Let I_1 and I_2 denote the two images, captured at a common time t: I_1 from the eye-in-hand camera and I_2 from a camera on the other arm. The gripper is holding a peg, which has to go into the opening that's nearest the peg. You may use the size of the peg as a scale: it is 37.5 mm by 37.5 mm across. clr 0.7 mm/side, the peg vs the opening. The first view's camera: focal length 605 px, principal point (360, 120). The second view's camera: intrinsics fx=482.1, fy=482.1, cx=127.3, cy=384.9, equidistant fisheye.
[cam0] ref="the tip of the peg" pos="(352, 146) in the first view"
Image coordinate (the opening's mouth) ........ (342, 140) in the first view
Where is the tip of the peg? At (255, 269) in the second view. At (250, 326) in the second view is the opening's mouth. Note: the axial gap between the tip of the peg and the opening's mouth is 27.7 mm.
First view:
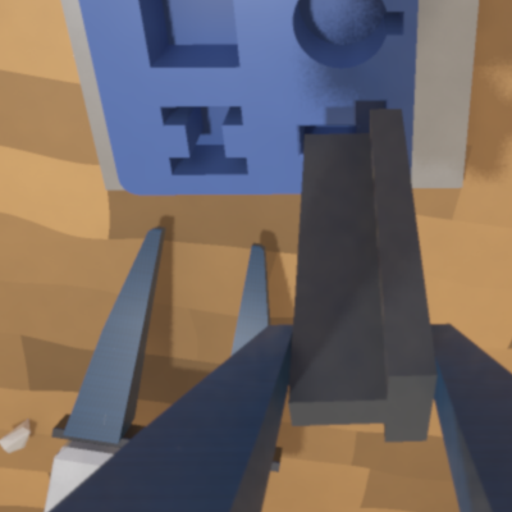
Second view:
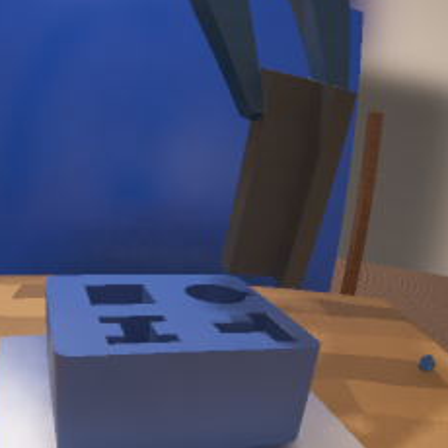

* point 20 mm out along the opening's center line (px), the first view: (341, 164)
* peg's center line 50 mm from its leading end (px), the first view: (355, 246)
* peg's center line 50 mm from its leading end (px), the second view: (278, 183)
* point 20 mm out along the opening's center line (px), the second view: (256, 290)
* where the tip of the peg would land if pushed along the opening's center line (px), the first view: (353, 114)
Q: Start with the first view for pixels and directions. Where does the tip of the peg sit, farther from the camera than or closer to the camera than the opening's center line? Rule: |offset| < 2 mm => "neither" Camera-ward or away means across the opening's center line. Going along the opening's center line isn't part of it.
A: closer
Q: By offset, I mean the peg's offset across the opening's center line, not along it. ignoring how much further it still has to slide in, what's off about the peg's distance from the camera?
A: it's too close
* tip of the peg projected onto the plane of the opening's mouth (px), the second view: (248, 317)
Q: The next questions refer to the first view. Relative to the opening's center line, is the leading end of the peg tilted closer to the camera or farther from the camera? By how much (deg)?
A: closer, 12.2°
